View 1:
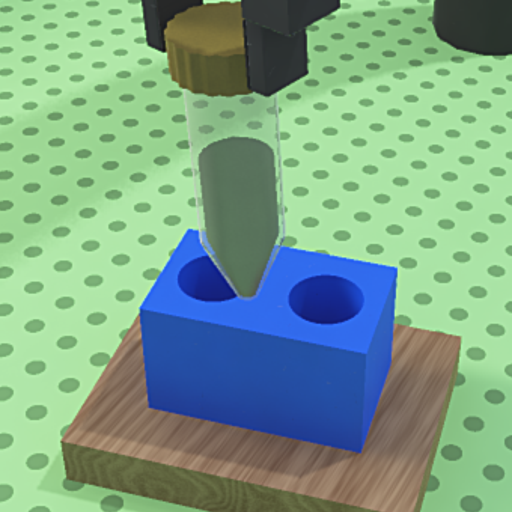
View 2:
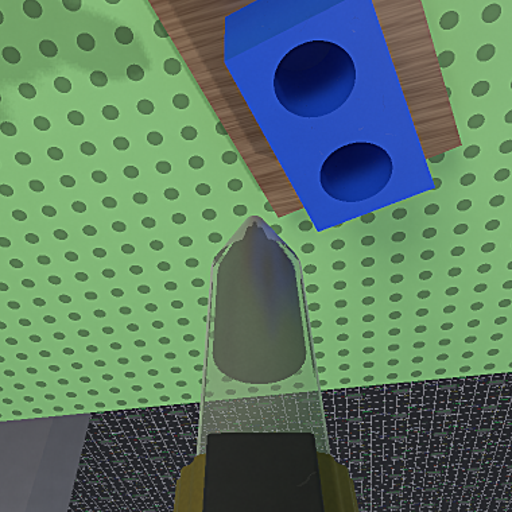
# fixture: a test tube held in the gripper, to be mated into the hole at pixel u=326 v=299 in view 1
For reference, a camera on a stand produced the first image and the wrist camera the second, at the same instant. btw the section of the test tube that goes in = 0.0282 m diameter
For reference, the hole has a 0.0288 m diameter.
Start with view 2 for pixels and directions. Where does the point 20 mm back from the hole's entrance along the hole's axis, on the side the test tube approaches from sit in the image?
(367, 203)
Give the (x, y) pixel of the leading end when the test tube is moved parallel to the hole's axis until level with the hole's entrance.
(251, 177)
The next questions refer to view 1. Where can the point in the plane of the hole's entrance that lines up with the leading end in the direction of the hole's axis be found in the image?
(249, 356)
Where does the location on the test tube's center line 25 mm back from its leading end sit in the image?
(242, 235)
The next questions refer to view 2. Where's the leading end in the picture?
(254, 223)
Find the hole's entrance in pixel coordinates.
(355, 173)
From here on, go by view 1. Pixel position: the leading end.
(247, 293)
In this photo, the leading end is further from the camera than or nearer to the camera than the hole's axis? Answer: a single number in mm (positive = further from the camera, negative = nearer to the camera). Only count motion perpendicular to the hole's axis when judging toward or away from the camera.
-31.1
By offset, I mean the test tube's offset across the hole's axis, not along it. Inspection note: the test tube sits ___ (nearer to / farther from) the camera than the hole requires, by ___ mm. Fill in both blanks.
Nearer to, 31.1 mm
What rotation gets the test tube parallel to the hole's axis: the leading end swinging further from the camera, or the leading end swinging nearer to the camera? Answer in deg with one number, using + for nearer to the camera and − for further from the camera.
-1
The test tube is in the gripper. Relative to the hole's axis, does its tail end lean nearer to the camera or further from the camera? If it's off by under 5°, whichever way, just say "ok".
ok
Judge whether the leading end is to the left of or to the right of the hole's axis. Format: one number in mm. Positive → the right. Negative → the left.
-28.1
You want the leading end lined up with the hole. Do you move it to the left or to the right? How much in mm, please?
Right, 28.1 mm
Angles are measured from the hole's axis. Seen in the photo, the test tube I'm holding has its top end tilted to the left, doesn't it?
Yes
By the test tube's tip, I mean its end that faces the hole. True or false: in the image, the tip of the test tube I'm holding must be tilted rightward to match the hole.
False
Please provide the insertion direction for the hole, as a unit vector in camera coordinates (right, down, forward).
[-0.04, 0.80, 0.60]
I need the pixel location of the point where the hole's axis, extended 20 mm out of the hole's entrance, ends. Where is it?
(327, 257)
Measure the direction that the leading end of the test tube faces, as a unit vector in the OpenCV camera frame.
[0.00, 0.81, 0.59]
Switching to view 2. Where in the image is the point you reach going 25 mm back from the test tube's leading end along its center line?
(256, 272)
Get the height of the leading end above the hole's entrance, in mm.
29.1 mm
